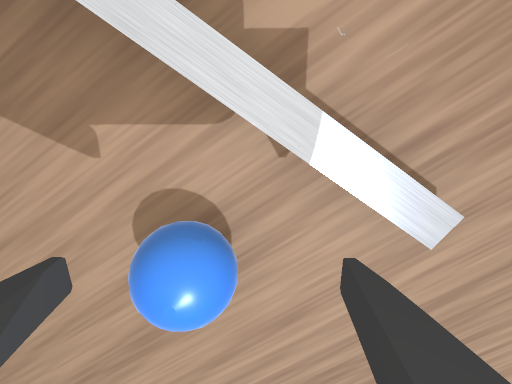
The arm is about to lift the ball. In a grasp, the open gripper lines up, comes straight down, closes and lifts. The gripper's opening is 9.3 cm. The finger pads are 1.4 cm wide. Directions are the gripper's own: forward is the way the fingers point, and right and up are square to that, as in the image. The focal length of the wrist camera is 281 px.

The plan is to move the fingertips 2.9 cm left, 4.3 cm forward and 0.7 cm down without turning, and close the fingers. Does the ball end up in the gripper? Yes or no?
No

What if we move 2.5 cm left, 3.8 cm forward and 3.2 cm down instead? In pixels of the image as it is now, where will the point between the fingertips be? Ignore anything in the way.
(174, 281)

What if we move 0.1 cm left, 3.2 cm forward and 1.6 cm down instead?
(217, 261)
